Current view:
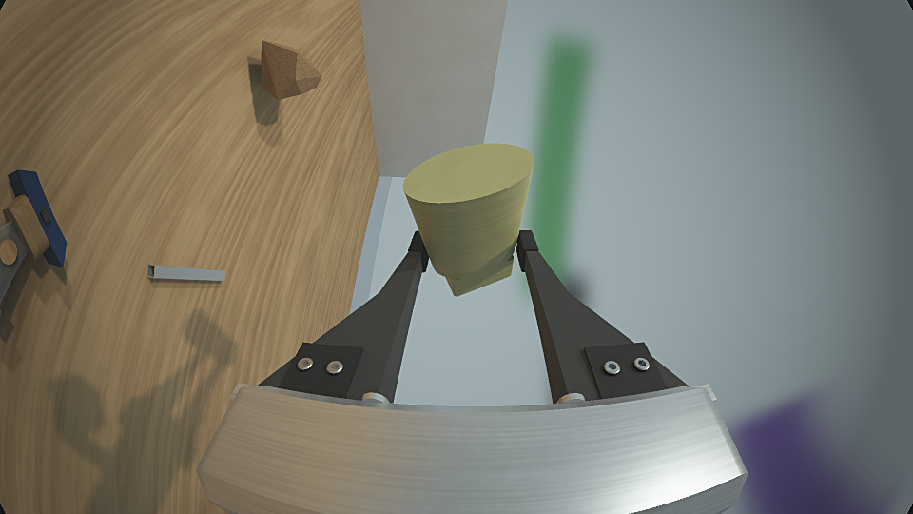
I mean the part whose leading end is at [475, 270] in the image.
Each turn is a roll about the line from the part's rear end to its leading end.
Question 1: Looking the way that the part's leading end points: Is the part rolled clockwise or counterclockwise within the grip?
counterclockwise
